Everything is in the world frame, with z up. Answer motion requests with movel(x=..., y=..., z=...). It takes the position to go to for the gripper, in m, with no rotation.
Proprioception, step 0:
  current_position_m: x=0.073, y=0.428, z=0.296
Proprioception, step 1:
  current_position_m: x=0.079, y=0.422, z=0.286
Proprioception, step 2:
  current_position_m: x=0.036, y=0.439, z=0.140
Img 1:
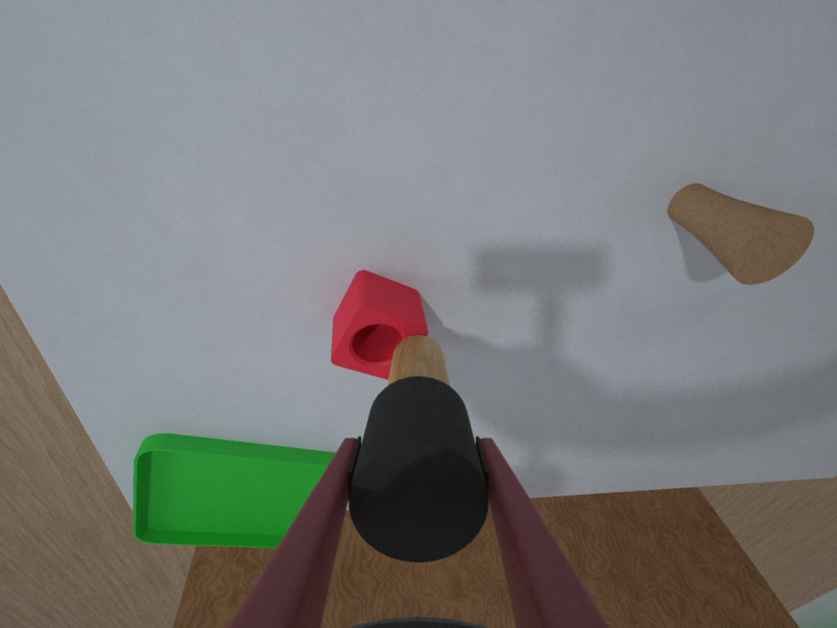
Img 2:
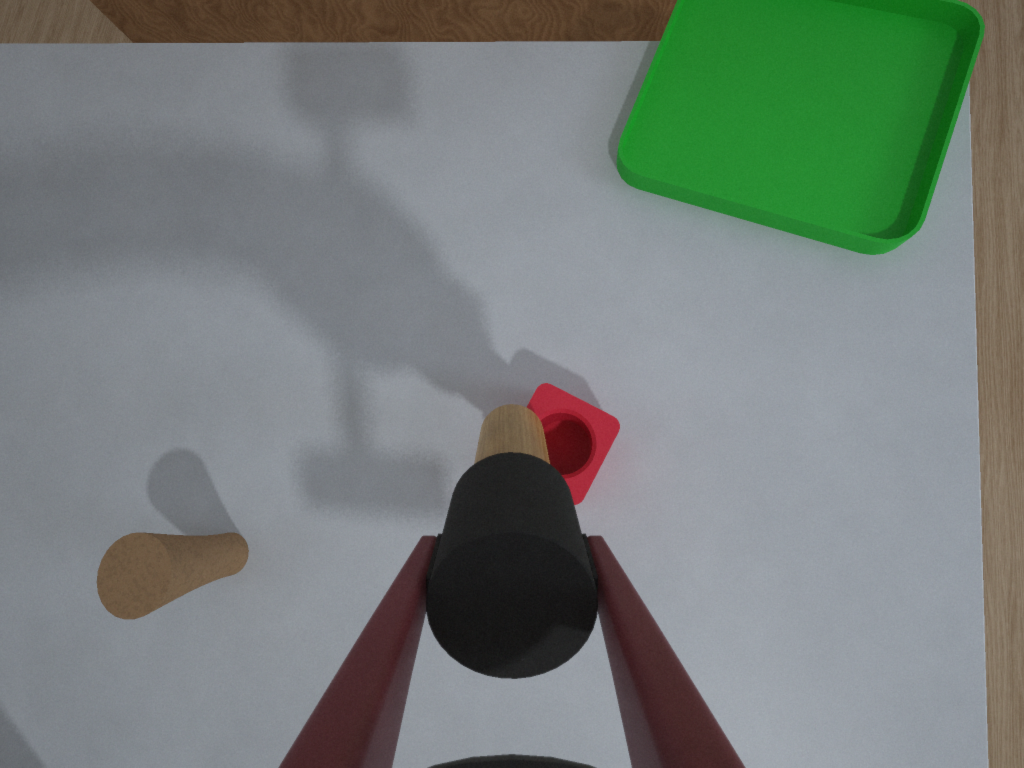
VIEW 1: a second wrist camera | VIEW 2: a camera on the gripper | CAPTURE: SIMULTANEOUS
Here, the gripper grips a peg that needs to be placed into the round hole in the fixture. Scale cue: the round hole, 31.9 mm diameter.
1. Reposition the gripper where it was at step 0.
movel(x=0.073, y=0.428, z=0.296)
